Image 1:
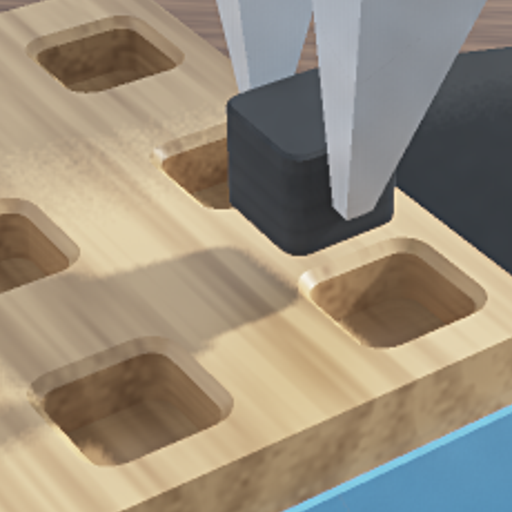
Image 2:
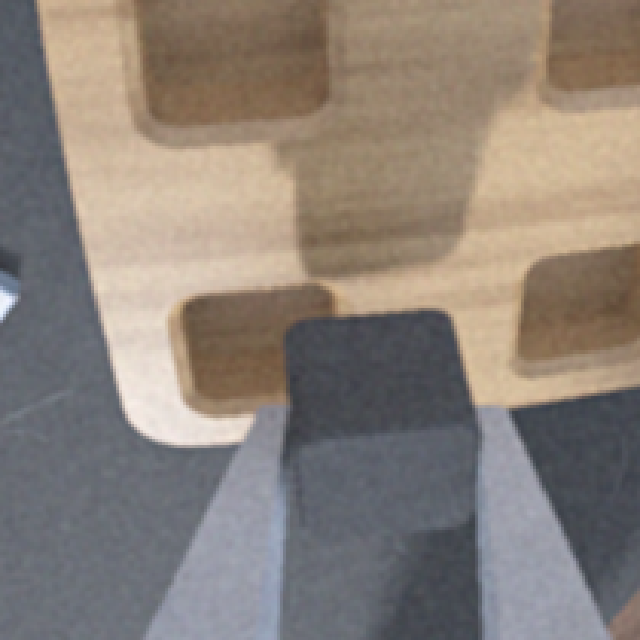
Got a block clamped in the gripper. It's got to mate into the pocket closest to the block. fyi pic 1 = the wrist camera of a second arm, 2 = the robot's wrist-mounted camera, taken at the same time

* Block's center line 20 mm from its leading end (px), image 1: [311, 111]
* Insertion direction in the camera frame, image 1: [-0.05, 0.80, 0.59]
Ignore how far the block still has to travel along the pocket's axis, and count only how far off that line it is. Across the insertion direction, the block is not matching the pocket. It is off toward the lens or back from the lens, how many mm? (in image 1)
Back from the lens, 7.6 mm.
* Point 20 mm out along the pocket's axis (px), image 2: [276, 459]
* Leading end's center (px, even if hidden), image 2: [370, 368]
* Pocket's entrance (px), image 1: [392, 290]
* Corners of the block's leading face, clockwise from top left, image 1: [226, 199], [327, 161], [396, 220], [293, 260]
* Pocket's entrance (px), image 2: [264, 354]
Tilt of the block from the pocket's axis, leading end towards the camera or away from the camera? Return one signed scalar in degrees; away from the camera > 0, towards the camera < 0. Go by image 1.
2
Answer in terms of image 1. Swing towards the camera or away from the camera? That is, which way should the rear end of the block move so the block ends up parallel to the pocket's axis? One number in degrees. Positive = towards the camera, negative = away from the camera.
-2
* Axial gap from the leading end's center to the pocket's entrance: 11.9 mm
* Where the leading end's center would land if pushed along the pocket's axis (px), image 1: [312, 266]
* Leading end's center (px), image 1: [311, 209]
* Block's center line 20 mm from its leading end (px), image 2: [388, 485]
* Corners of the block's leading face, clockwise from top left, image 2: [286, 319], [449, 305], [444, 411], [297, 425]
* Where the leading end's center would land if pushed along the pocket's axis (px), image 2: [356, 309]
